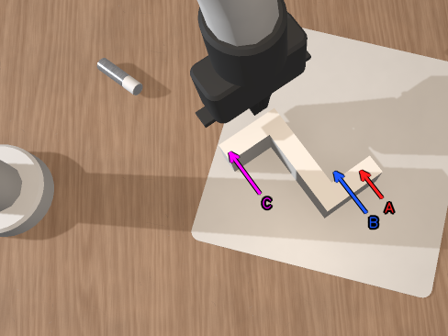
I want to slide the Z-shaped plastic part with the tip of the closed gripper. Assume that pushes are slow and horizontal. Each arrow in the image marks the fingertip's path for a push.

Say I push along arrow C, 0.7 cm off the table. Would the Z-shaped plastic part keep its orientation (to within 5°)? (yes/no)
no
